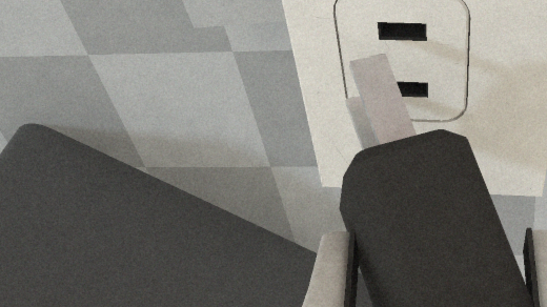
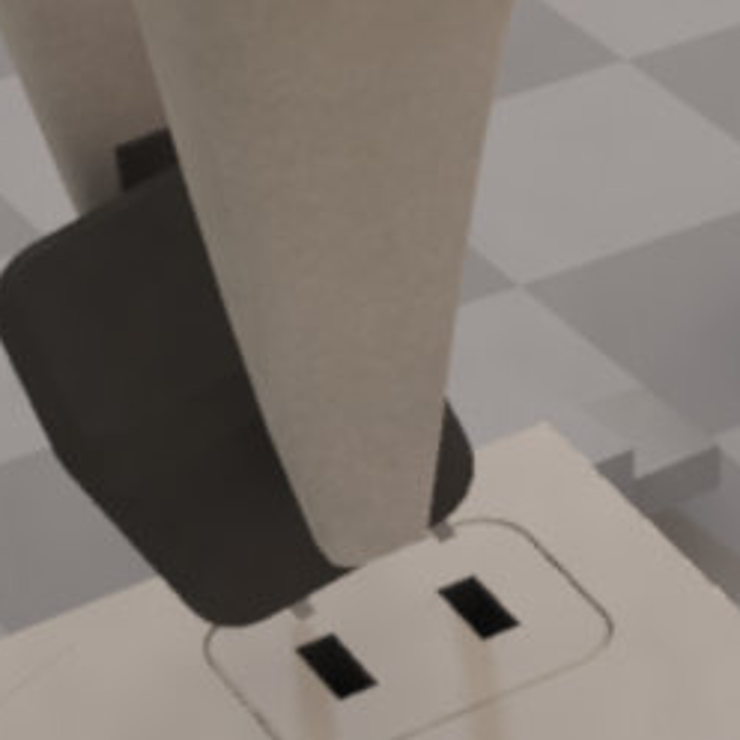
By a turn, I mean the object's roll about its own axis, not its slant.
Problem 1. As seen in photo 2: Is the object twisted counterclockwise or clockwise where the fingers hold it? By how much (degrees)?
Clockwise, 11°
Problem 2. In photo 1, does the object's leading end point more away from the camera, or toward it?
Away
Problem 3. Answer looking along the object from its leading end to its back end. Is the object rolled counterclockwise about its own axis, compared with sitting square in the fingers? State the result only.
Yes
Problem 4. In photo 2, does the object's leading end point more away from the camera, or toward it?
Away
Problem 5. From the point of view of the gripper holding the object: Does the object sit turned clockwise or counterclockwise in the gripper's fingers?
Clockwise
